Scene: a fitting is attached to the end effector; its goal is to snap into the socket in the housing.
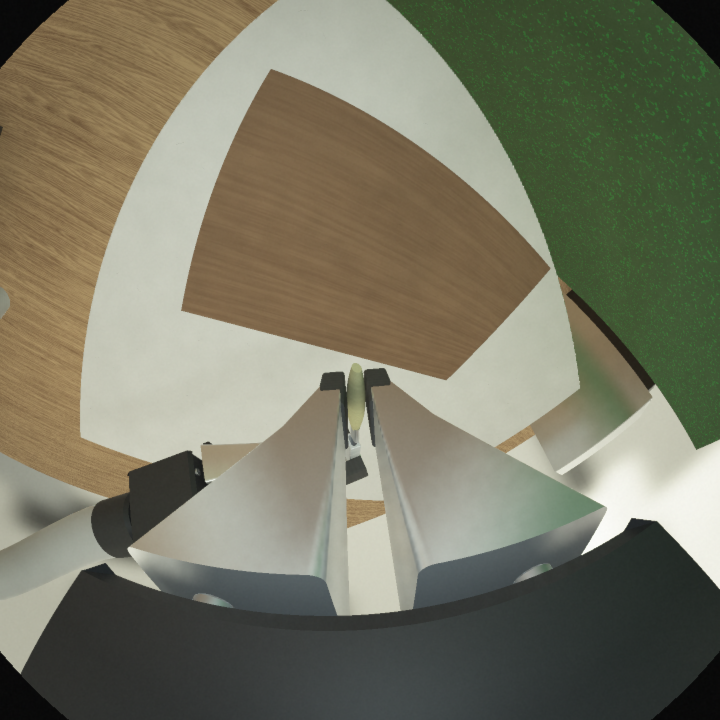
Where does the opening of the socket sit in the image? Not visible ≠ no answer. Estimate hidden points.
[352, 440]
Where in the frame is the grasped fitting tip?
[354, 437]
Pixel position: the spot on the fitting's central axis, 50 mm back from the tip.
[356, 389]
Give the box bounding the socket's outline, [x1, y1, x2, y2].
[348, 434, 356, 445]
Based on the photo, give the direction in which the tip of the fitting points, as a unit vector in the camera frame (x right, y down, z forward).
[-0.03, 0.63, 0.78]
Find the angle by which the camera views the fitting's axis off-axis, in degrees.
23.6°
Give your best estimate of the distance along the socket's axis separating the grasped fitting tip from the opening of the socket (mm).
3.3 mm
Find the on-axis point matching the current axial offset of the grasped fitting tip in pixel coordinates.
[352, 437]
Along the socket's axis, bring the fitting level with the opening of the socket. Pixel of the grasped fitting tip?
[354, 440]
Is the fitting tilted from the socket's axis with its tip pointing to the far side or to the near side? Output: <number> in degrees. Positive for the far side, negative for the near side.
3.3
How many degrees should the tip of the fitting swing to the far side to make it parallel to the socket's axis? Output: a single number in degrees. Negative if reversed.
-3.3
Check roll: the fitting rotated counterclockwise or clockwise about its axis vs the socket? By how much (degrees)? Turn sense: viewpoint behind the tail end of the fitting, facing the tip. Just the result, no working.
Counterclockwise, 5.2°
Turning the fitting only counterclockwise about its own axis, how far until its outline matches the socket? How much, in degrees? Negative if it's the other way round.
-5.2
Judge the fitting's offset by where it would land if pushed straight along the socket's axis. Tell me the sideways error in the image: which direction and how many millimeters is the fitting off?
Right, 1.1 mm
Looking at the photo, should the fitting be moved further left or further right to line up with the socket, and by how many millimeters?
Further left, 1.1 mm
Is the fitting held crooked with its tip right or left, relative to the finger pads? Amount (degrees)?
Left, 3.3°
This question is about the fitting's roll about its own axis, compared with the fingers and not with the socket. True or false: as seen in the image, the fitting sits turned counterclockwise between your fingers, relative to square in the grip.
True
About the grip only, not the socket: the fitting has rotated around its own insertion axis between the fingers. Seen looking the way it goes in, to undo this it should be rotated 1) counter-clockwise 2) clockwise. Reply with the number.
2
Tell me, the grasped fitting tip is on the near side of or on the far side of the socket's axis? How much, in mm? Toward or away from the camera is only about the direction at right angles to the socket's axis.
0.0 mm
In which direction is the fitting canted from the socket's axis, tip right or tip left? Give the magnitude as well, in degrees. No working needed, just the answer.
Right, 1.9°
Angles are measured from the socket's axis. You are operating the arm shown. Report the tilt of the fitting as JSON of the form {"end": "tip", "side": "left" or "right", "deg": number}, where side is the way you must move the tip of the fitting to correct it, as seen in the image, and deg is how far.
{"end": "tip", "side": "left", "deg": 1.9}
